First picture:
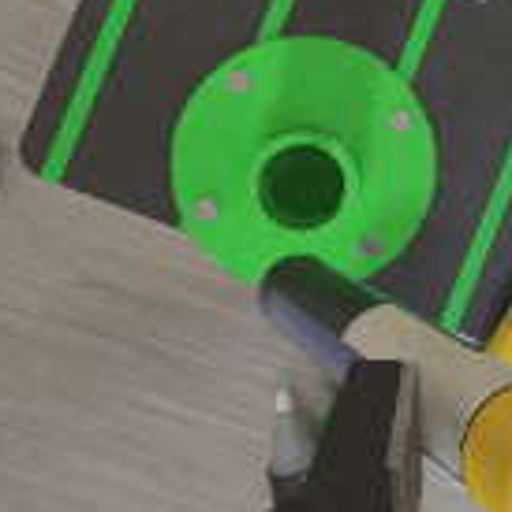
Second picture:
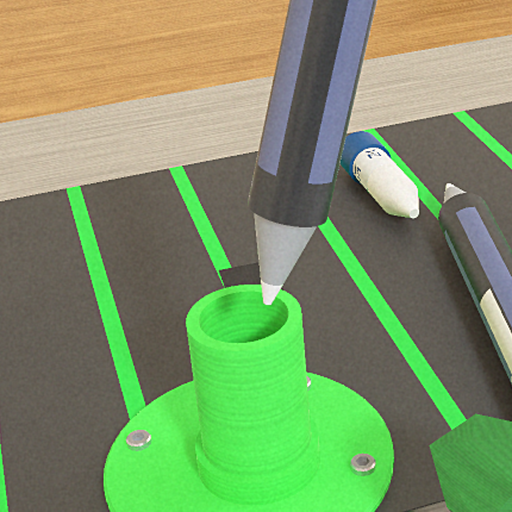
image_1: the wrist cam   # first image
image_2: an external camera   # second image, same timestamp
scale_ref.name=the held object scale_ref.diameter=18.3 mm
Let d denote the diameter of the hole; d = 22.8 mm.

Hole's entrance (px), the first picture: (302, 187)
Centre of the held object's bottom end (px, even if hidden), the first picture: (272, 275)
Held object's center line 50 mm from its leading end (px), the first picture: (334, 318)
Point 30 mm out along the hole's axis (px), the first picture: (297, 195)
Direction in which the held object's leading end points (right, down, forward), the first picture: [-0.45, -0.07, 0.89]
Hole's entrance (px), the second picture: (243, 316)
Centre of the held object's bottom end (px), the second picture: (267, 303)
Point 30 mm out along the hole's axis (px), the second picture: (232, 213)
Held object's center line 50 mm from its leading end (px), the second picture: (312, 97)
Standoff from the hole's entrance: 17.0 mm
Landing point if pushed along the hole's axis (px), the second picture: (273, 362)
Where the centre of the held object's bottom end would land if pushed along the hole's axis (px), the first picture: (276, 266)
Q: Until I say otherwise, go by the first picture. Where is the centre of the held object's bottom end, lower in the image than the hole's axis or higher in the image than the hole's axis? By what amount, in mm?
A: Lower, 20.5 mm
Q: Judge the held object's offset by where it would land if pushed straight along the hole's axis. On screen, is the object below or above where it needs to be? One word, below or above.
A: below
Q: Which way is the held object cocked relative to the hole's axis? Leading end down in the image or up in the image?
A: Up
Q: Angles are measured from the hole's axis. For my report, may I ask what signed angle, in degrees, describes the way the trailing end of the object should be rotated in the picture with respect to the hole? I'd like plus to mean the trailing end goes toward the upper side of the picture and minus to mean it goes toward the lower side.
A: +3°
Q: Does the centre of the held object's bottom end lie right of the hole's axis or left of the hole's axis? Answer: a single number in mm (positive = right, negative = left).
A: -6.6
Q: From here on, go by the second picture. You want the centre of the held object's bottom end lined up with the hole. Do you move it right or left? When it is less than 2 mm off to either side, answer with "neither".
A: Left
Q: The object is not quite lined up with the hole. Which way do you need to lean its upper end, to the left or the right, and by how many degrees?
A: To the left, 16°
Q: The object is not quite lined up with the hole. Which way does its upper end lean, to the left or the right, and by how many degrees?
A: To the right, 16°
